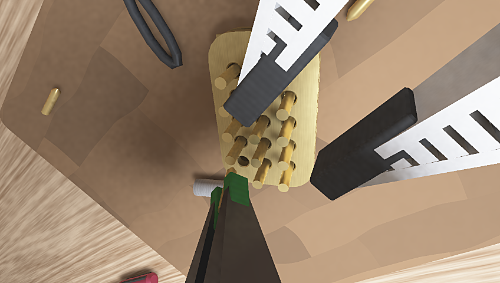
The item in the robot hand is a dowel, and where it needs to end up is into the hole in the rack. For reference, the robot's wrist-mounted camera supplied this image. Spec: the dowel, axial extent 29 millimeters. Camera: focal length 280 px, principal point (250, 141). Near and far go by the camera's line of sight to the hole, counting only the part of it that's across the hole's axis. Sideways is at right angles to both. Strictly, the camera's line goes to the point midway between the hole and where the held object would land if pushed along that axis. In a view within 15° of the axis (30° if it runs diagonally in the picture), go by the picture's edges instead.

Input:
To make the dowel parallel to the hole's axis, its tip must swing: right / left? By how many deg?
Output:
Unclear from this view: probably between 9° left and 31° right. A closer look or another angle would help.
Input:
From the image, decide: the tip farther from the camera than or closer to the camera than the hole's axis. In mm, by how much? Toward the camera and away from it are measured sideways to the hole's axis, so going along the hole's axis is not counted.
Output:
9 mm closer
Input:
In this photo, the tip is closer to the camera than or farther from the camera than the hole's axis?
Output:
closer
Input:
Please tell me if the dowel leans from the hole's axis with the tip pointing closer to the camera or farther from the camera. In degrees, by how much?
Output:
Unclear from this view: somewhere between 28° closer and 12° farther. I'd look again from closer, or from another side.
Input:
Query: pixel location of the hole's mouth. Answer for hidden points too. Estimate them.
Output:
(242, 161)
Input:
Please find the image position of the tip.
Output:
(232, 168)
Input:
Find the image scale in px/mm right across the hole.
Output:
1.7
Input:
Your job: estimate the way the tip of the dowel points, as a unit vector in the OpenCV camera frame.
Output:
[0.08, -0.58, 0.81]
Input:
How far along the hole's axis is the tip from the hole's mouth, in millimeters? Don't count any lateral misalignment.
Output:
20 mm
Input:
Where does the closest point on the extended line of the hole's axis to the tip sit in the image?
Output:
(232, 182)
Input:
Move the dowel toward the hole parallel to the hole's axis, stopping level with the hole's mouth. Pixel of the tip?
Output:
(243, 148)
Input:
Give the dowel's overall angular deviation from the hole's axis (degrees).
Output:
12
